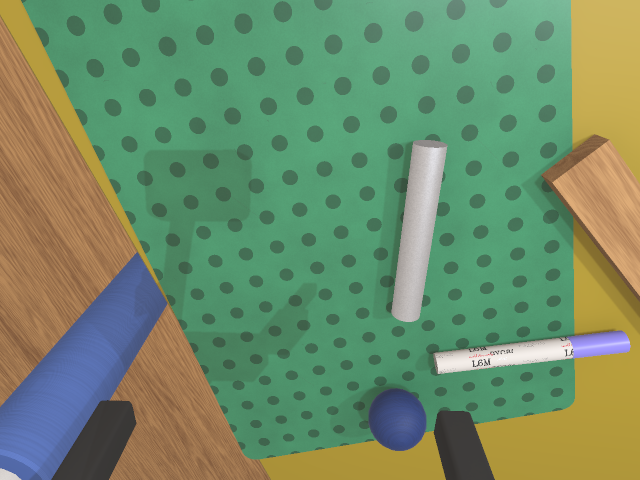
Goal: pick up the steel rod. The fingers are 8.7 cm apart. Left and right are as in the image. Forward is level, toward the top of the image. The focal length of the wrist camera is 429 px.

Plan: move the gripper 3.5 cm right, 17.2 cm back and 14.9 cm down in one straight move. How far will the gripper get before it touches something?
About 21.7 cm

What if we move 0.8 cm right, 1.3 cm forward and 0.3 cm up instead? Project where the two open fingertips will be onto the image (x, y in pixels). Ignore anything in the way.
[153, 384] and [471, 394]

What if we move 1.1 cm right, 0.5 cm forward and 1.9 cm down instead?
[189, 352] and [456, 360]

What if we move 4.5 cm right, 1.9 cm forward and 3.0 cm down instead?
[295, 299] and [555, 306]

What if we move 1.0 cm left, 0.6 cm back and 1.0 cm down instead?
[121, 397] and [392, 405]
